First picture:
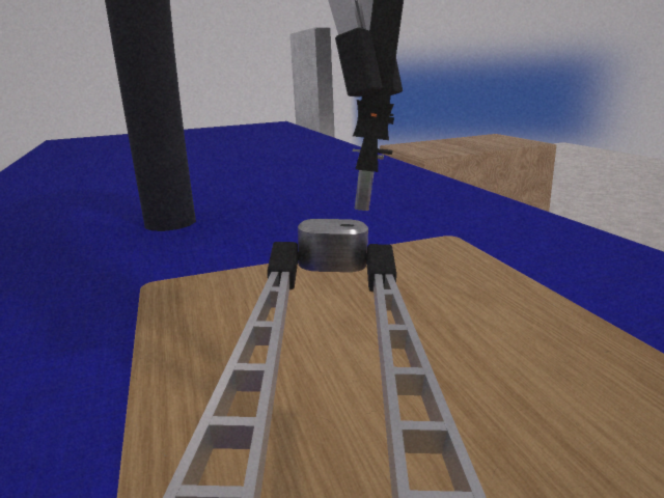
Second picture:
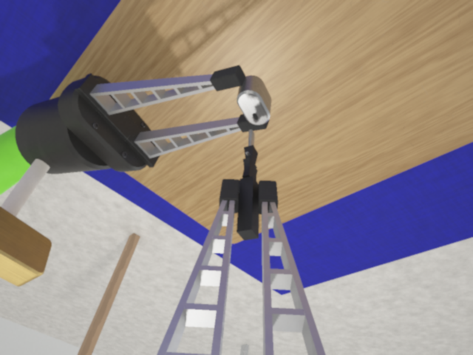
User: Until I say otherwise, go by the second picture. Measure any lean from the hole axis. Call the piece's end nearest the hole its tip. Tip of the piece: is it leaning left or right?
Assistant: Left.
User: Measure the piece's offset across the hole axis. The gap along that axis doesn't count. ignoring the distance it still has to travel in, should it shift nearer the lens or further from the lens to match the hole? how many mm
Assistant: nearer the lens, 6 mm
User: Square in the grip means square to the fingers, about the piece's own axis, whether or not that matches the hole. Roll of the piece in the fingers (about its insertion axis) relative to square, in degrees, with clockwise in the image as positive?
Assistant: -23°
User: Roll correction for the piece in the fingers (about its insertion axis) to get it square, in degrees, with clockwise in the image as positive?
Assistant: 23°
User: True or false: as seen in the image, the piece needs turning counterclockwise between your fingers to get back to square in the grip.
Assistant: False
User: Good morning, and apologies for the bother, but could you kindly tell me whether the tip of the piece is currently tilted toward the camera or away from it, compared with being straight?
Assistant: Toward
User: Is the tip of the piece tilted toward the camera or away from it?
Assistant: toward
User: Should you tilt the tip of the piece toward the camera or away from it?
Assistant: away
